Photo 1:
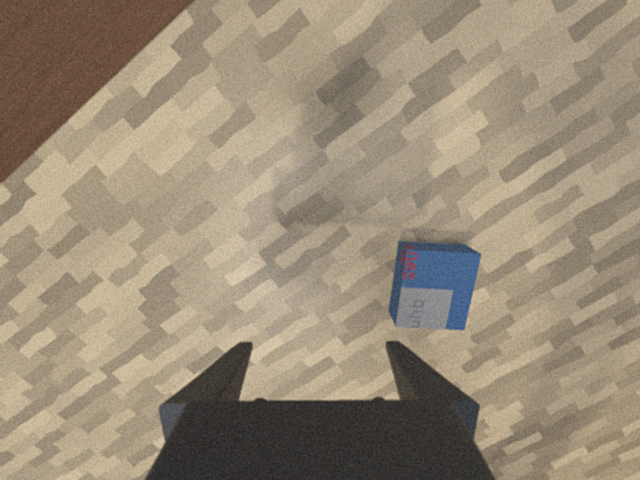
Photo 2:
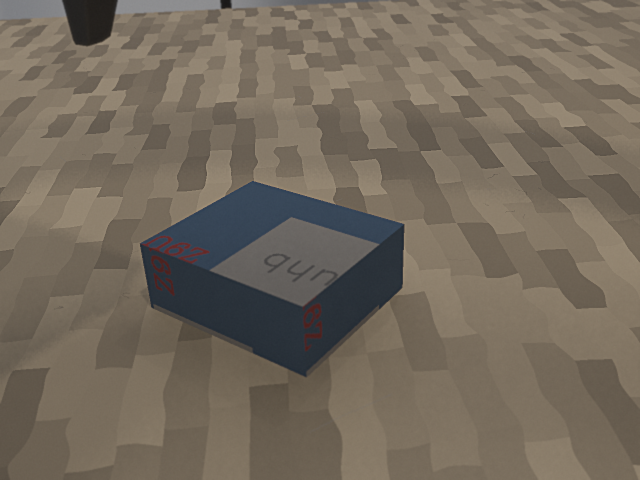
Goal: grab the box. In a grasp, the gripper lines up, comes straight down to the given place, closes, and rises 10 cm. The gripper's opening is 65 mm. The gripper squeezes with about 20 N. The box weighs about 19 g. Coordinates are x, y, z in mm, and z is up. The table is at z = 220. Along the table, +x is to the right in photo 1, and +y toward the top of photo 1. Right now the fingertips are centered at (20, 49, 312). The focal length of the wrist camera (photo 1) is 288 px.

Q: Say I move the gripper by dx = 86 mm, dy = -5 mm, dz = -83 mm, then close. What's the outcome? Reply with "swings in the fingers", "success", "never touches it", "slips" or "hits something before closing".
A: success
